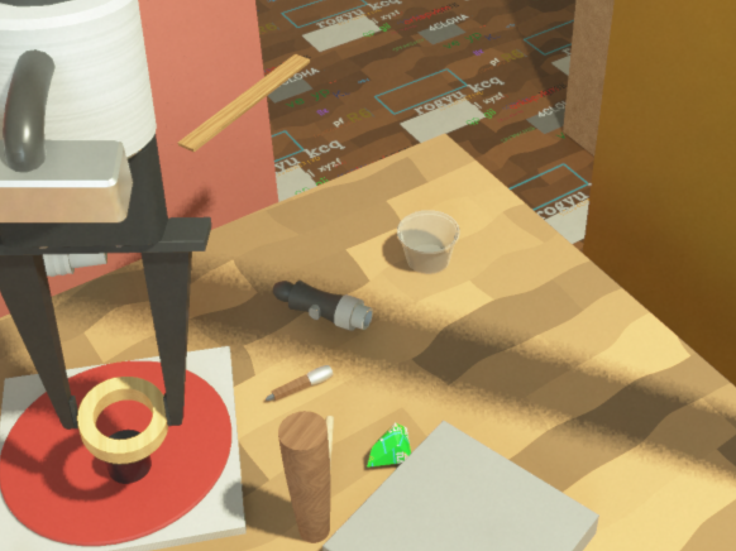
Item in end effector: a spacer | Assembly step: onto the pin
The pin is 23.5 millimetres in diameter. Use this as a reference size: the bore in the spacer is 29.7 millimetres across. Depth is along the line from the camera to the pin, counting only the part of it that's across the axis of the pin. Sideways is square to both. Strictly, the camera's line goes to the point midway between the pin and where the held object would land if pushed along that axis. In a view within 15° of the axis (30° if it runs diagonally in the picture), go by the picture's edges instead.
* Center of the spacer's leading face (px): (125, 424)
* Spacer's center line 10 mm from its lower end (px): (123, 415)
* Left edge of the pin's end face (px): (102, 453)
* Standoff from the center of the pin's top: 32.7 mm
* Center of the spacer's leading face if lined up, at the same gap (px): (113, 408)
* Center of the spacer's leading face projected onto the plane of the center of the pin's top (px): (135, 462)

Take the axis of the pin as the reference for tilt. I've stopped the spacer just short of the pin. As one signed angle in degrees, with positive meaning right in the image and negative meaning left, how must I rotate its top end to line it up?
-3.3°

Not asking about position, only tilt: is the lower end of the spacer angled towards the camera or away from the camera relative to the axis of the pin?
Away

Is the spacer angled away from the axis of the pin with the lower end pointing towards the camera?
No

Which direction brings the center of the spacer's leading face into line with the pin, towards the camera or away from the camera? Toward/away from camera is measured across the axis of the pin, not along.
Away
